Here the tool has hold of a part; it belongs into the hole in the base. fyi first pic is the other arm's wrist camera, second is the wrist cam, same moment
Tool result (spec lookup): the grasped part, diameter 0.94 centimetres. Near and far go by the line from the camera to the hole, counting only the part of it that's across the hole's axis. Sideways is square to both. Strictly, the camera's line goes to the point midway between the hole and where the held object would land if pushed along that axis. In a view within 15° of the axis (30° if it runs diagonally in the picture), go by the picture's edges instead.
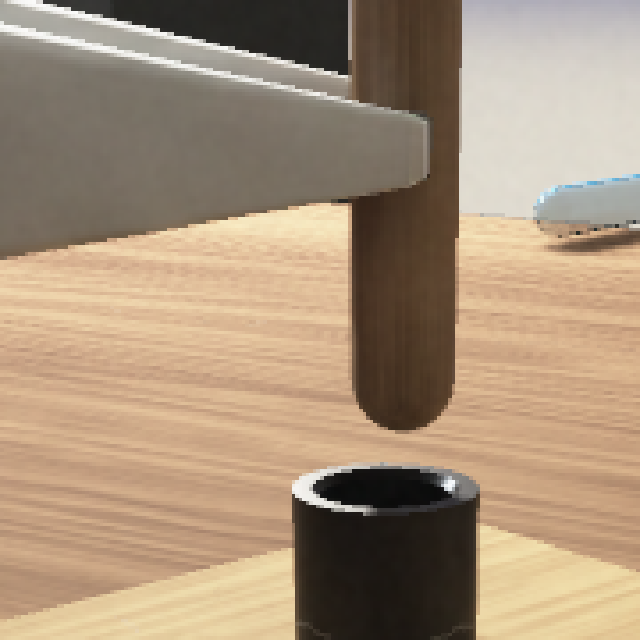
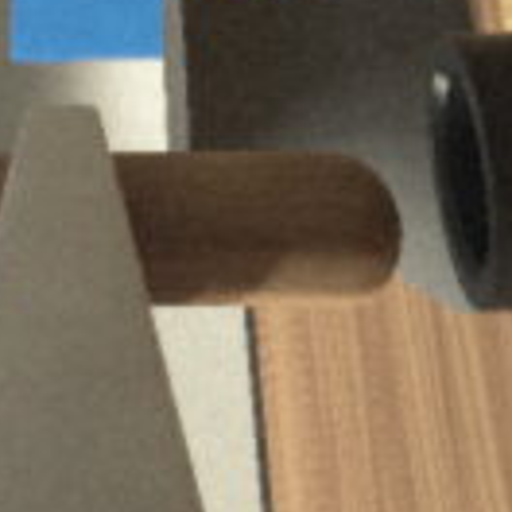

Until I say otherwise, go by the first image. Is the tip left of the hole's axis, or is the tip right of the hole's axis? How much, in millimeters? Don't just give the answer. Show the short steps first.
Tip at (402, 429), hole at (385, 487)
Gap along the axis ≈ 3.5 mm
Pushed straight in, it lands at (402, 468)
Its miss has a component of 16.9 px right
Scale that way ≈ 11.07 px/mm
Offset = 16.9 / 11.07 = 1.5 mm
Answer: right, 1.5 mm
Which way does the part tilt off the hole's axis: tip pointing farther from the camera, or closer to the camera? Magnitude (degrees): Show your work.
If it were straight, the part would be seen about 76° from end-on
It's seen about 77° from end-on
Its tail end leans 77 - 76 = 1° farther from the camera, so its tip points closer to the camera
Answer: closer, 1°
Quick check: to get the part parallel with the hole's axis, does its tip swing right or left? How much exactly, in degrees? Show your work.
Tip at (402, 429)
30 mm back along its center line: (405, 72)
If it were straight, that would be at (401, 72)
The difference has a component of 3.7 px right
At about 11.92 px/mm, that's 3.7 / 11.92 = 0.3 mm
Its tail end leans asin(0.3 / 30) = 1° that way, so its tip points left
Answer: right, 1°
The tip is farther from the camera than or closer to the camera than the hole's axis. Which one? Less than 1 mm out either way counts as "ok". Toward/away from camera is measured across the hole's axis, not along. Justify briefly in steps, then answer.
The first image: tip at (402, 429), hole at (385, 487)
The second image: tip at (399, 226), hole at (458, 166)
Let g be the gap along the axis, d the offset away from the first image's camera, and s the offset to the right in the first image
s ≈ 1.5 mm
In the first image it looks 5.1 mm out along the axis: 0.96 g + 0.26 d = 5.1
In the second image it looks 3.7 mm across the axis (down is positive): 0.72 d - 0.69 s = 3.7
Solving: g = 3.5 mm, d = 6.6 mm
Answer: farther
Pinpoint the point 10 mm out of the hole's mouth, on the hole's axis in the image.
(385, 373)
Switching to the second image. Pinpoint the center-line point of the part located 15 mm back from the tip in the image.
(194, 227)
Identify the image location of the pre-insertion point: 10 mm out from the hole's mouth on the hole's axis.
(318, 167)
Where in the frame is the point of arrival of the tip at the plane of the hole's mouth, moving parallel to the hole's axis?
(447, 225)
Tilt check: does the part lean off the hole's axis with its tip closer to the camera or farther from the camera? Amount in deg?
closer, 1°
